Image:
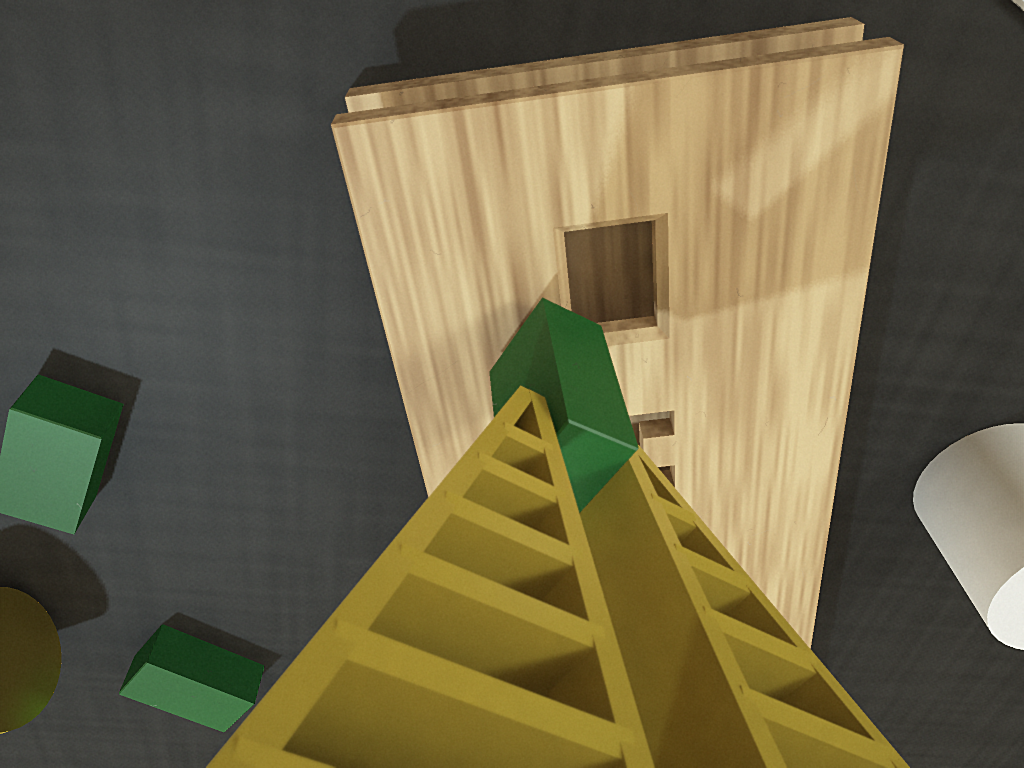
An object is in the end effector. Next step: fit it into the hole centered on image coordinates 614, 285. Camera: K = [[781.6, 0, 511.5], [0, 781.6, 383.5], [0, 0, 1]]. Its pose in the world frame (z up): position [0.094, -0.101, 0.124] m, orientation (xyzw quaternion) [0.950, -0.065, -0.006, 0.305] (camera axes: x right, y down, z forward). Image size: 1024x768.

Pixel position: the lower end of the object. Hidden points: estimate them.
(544,347)
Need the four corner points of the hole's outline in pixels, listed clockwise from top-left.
(564,236), (657,224), (659,331), (574,341)
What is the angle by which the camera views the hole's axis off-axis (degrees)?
29.7
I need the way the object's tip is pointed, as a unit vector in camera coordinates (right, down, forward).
[-0.08, -0.62, 0.78]
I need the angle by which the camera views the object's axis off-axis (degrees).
36.7
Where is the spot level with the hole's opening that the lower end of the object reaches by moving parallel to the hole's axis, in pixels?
(543,339)
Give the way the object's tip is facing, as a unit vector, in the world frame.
[-0.05, 0.06, -1.00]
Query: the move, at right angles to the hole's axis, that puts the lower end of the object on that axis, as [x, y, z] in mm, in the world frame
[11.7, 8.0, 0.0]
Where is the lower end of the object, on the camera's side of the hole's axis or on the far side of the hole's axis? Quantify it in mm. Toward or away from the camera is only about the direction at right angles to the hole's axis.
7.0 mm to the far side
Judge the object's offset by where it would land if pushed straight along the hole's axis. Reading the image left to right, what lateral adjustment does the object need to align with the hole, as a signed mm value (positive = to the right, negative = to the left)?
+12.3 mm
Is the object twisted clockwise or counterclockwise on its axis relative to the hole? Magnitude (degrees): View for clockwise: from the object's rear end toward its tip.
38.3 degrees clockwise
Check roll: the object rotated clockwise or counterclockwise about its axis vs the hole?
Clockwise
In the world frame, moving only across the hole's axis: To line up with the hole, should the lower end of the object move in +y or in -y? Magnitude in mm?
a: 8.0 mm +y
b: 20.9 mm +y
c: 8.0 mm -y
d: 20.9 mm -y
a
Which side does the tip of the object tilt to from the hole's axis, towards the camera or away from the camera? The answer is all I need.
Towards
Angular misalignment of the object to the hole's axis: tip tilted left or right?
Left
